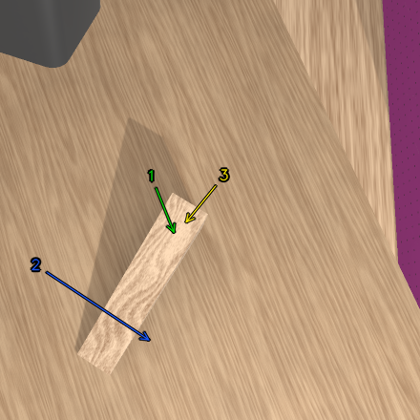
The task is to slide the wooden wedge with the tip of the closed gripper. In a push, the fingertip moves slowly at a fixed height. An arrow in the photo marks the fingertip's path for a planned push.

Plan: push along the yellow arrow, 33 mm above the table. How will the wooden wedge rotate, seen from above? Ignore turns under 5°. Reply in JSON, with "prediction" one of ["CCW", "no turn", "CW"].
{"prediction": "no turn"}
